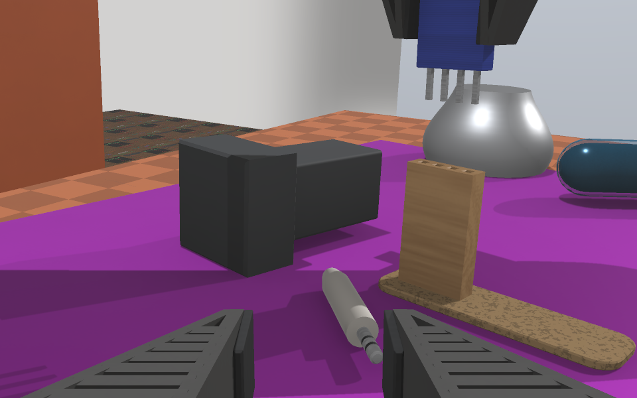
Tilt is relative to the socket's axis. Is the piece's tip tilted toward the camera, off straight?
Yes.
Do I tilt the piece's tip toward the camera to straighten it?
No.
